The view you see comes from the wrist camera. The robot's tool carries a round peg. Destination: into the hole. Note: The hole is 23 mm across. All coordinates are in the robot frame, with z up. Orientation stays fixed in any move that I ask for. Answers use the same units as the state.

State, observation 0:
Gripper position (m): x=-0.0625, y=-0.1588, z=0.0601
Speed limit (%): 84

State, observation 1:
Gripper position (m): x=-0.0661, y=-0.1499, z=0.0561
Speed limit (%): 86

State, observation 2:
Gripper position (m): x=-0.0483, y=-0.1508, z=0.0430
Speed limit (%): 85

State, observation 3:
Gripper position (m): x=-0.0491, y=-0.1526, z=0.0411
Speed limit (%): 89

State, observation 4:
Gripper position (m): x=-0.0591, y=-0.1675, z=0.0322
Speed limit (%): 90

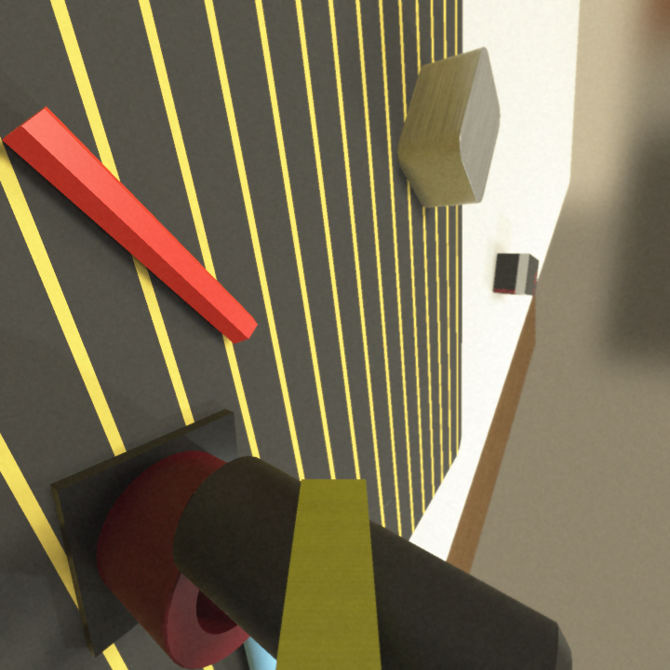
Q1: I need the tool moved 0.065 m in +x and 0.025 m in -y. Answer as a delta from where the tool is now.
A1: x=0.0650, y=-0.0250, z=0.0000
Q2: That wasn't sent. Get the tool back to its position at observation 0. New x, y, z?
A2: x=-0.0625, y=-0.1588, z=0.0601
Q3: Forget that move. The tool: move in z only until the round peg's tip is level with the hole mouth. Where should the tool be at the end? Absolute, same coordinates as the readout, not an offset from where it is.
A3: x=-0.0591, y=-0.1675, z=0.0311
